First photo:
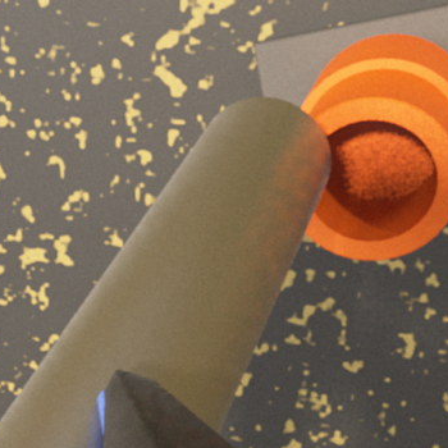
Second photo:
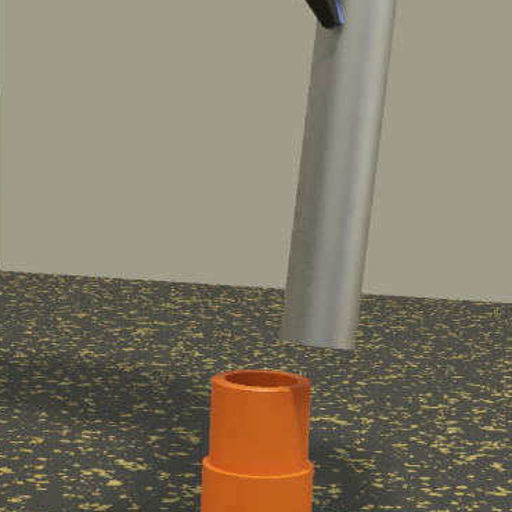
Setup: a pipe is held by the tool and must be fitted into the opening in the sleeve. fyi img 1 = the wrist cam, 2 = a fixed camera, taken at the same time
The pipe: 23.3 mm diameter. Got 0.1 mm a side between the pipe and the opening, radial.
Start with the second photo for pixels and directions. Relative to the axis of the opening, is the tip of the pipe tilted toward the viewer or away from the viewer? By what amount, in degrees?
7 degrees toward
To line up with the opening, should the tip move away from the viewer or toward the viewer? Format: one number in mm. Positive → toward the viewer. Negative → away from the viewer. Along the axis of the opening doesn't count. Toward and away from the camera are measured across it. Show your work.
The second photo: tip at (316, 344), opening at (261, 379)
The first photo: tip at (264, 159), opening at (370, 181)
Let g be the gap along the axis, d the offset away from the second photo's camera, and s the offset to the right in the second photo
s ≈ 16.7 mm
In the second photo it looks 11.5 mm out along the axis: 0.98 g + 0.2 d = 11.5
In the first photo it looks -0.1 mm out along the axis: 0.28 g + 0.92 d + 0.27 s = -0.1
Solving: g = 13.6 mm, d = -9.1 mm
Answer: -9.1
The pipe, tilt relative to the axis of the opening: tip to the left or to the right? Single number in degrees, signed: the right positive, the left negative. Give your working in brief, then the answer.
Tip at (316, 344)
50 mm back along its center line: (336, 181)
If it were straight, that would be at (325, 180)
The difference has a component of 11.6 px to the right
At about 3.31 px/mm, that's 11.6 / 3.31 = 3.5 mm
Its tail end leans asin(3.5 / 50) = 4° that way, so its tip points to the left
Answer: -4
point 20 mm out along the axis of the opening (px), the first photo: (361, 214)
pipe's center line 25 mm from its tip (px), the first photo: (231, 218)
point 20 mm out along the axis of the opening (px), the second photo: (264, 317)
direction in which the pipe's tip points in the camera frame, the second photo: [-0.11, 0.99, 0.09]
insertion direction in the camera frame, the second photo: [-0.03, 0.98, 0.21]
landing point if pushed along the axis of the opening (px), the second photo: (314, 387)
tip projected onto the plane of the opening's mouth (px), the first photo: (275, 140)
